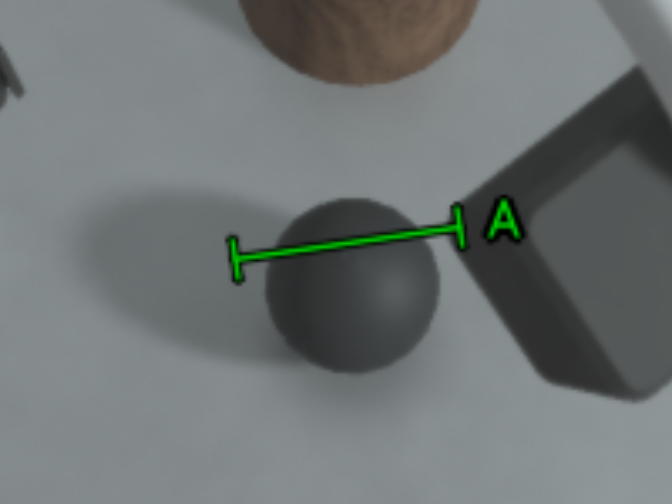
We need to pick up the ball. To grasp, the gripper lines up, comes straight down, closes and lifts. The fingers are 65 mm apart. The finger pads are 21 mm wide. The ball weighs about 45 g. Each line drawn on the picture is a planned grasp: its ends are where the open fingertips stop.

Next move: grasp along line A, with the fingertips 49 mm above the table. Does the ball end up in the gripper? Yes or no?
No
